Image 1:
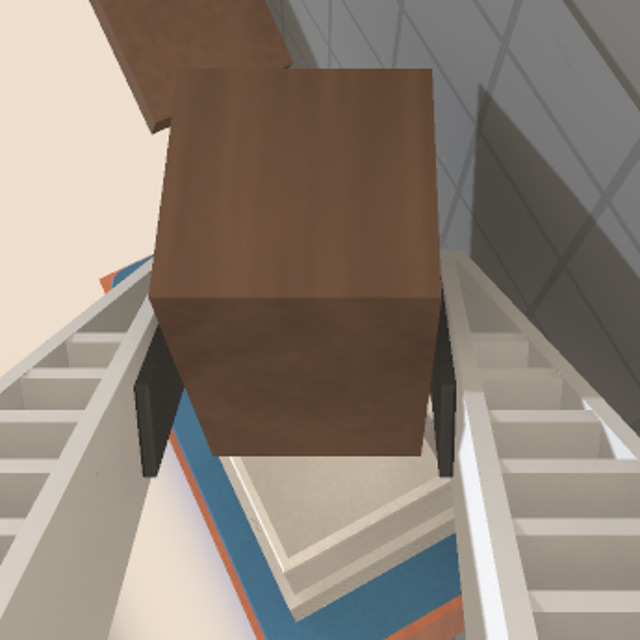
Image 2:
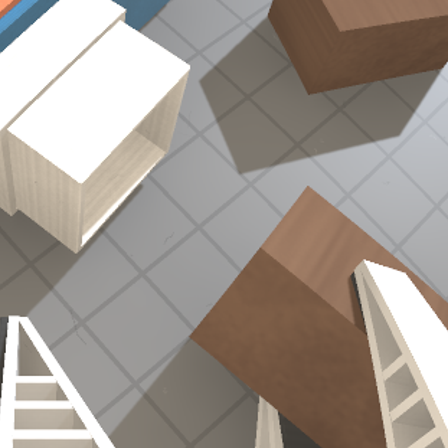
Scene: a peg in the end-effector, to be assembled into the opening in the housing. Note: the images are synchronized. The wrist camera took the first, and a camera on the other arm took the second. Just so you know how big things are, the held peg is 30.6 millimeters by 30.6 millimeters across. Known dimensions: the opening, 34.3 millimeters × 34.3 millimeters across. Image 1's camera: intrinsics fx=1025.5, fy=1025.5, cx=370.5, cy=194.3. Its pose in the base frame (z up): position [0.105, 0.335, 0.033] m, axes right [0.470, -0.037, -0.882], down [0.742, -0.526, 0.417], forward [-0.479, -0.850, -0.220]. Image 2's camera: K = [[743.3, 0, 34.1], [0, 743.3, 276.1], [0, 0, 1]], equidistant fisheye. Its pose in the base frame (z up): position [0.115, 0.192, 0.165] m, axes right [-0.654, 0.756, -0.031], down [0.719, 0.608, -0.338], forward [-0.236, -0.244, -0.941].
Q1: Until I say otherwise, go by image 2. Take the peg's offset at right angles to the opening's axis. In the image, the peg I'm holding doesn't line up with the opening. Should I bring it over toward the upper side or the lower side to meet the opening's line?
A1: upper

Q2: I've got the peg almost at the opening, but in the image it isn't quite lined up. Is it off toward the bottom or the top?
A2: bottom

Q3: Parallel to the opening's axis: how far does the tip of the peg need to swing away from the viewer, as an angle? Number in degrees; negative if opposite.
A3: 2

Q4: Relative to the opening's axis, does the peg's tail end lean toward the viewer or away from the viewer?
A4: away

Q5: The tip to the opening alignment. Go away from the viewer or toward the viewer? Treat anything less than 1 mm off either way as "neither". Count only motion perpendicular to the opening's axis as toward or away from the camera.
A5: neither

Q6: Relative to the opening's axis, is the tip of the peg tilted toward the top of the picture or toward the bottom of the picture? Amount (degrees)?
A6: up, 1 degree

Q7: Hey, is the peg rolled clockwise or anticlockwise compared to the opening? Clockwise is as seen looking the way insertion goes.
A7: clockwise
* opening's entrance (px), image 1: [331, 427]
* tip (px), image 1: [319, 359]
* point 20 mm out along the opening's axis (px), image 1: [323, 387]
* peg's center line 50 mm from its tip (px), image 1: [301, 184]
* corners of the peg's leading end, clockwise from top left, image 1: [228, 272], [416, 272], [421, 456], [213, 456]
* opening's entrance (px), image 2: [131, 165]
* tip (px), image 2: [250, 260]
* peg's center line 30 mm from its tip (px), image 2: [353, 345]
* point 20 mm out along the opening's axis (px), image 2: [201, 217]
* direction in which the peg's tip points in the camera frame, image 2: [-0.75, -0.63, 0.21]
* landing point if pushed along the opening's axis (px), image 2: [128, 168]
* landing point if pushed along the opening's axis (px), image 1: [334, 432]

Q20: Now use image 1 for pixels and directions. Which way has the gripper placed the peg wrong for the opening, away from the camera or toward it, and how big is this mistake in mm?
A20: Toward the camera, 1.2 mm.

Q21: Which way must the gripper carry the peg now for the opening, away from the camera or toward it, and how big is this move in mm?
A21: Away from the camera, 1.2 mm.

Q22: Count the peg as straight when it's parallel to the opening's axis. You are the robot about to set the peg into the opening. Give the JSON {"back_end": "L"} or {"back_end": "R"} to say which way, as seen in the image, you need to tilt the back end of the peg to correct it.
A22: {"back_end": "L"}

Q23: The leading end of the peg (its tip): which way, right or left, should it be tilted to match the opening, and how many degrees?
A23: Right, 2°
